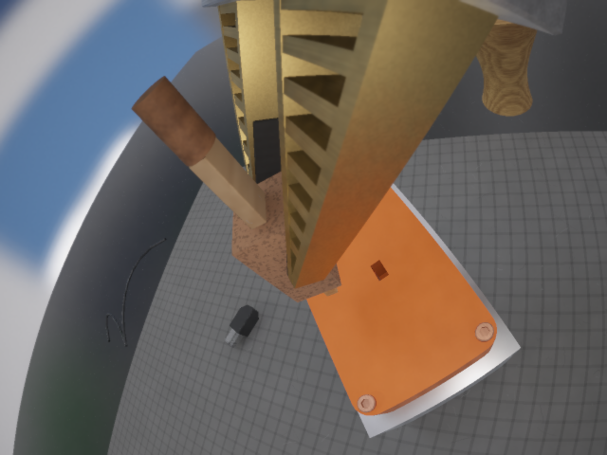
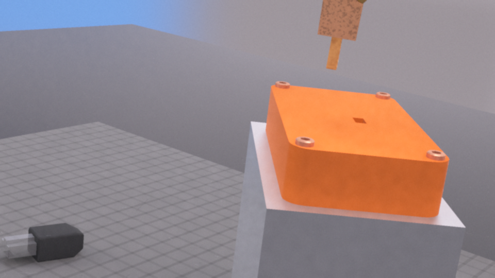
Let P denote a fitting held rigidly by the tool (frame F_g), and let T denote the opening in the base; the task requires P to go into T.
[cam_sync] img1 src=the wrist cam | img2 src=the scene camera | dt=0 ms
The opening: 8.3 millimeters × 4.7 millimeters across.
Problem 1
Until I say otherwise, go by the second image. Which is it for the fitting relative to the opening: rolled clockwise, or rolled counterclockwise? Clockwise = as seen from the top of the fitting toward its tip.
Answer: Clockwise
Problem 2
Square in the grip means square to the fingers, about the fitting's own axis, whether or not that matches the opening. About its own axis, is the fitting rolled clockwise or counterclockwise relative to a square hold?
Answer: Clockwise
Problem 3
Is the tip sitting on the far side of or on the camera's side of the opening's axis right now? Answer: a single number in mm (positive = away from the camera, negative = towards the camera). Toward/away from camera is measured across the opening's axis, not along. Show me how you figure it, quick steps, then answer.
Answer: The second image: tip at (331, 68), opening at (359, 120)
The first image: tip at (331, 285), opening at (379, 270)
Let g be the gap along the axis, d the offset away from the second image's camera, and s the offset to the right in the second image
s ≈ -14.5 mm
In the second image it looks 18.8 mm out along the axis: 0.97 g + 0.23 d + 0.01 s = 18.8
In the first image it looks 6.1 mm out along the axis: 0.47 g + 0.85 d - 0.25 s = 6.1
Solving: g = 21.7 mm, d = -9.1 mm
Answer: -9.1
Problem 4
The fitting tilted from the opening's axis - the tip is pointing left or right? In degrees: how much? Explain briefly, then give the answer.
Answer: Tip at (331, 68)
20 mm back along its center line: (340, 18)
If it were straight, that would be at (338, 18)
The difference has a component of 1.7 px right
At about 2.55 px/mm, that's 1.7 / 2.55 = 0.7 mm
Its top leans asin(0.7 / 20) = 2° that way, so its tip points left
Answer: 2° left
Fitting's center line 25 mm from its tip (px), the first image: (295, 249)
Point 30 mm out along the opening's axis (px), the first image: (352, 236)
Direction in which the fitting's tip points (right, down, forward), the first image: [0.47, 0.56, 0.68]
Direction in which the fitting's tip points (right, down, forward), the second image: [-0.16, 0.97, 0.20]
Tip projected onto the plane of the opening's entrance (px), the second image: (323, 120)
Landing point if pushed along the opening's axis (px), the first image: (353, 303)
